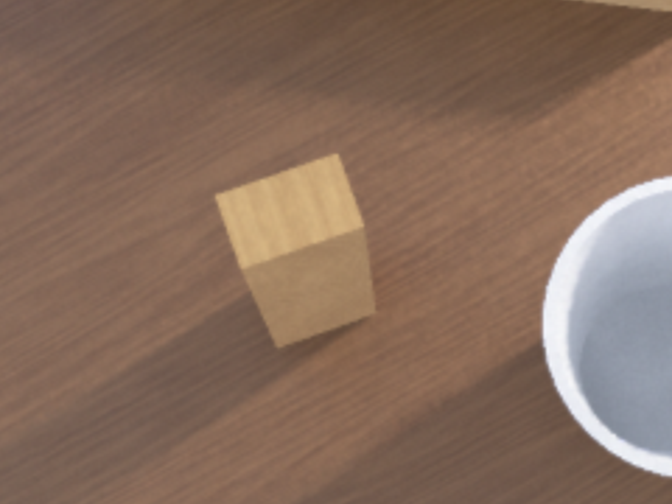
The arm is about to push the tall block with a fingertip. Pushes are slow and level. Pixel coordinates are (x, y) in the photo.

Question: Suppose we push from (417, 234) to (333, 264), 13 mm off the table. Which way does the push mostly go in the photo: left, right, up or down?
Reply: left

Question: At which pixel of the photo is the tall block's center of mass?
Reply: (304, 260)

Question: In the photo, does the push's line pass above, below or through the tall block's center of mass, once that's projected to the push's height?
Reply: Above it

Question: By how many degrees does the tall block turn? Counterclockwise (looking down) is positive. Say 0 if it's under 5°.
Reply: 23
